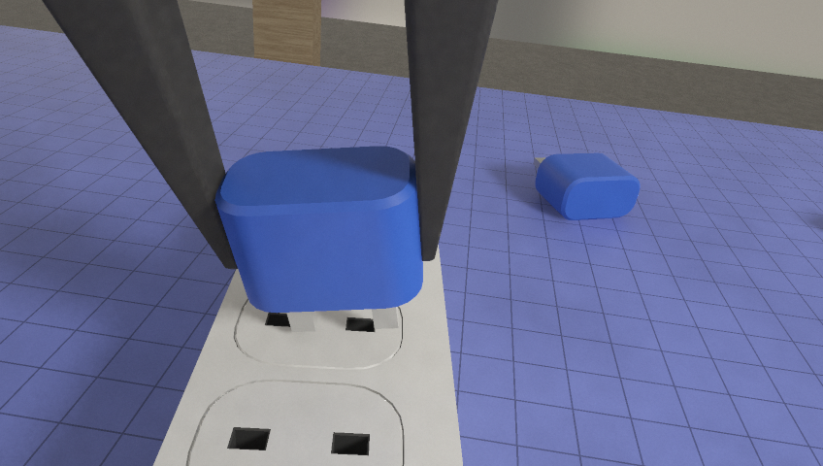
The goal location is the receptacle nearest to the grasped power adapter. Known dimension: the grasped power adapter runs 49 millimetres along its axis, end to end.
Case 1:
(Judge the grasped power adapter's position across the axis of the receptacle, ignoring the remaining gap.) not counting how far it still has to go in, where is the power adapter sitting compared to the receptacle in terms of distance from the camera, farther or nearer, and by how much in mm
nearer, 6.0 mm
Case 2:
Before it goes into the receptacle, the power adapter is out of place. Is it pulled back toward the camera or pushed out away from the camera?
Pulled back
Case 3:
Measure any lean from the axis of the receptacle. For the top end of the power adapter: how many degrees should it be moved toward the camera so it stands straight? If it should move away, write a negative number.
-8.9°
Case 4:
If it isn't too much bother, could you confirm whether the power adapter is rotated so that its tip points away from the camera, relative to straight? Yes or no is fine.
Yes
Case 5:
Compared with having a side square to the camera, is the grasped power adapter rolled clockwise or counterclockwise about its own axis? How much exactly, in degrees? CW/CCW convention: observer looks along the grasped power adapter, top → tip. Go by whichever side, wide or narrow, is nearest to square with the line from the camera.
clockwise, 13.2°
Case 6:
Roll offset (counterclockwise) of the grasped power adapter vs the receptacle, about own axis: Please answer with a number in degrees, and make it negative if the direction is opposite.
-1.1
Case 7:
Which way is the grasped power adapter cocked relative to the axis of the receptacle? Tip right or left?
right
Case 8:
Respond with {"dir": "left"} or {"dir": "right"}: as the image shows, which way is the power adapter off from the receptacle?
{"dir": "right"}
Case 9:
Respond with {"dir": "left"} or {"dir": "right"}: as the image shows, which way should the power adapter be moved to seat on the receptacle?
{"dir": "left"}
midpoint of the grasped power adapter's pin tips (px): (345, 325)
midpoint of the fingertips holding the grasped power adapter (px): (331, 255)
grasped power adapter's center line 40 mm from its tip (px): (322, 206)
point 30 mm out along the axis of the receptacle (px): (323, 228)
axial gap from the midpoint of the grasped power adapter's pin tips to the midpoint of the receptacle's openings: 3.8 mm
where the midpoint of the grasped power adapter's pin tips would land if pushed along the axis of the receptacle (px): (345, 336)
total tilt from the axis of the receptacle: 13.1°
